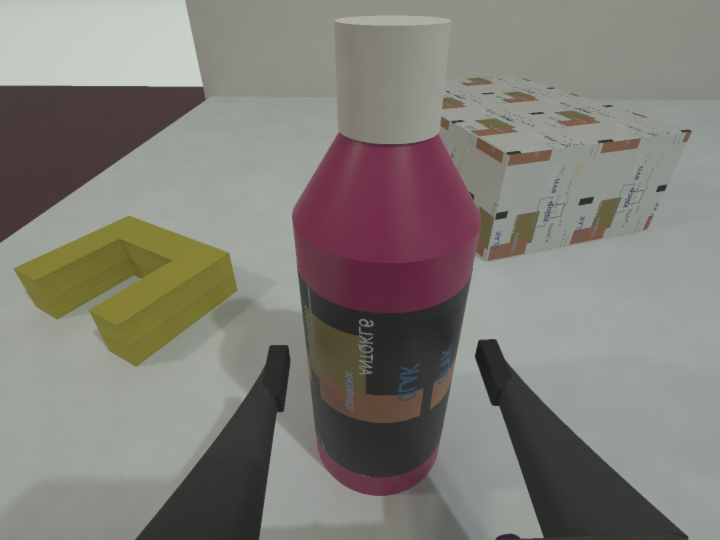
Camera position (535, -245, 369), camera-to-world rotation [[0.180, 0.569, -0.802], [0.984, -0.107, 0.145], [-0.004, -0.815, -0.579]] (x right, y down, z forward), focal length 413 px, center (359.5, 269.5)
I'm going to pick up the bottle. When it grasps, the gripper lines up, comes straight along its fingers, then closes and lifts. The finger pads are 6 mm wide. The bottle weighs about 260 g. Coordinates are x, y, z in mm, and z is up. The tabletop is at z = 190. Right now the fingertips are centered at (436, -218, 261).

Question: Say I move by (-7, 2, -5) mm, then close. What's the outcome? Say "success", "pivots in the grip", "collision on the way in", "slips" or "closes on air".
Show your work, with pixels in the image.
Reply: Open fingertips: (294, 347) and (470, 343)
Their height above the table: 66 mm
Way in: clear.
The fingers overlap it by 23 mm from their tips.
Width at the pads: 56 mm
Once gripped, the pads press on it about 15° from head-on.
Weight: about 260 g
Center of mass: (381, 324)
The pads can hold that.
Answer: success
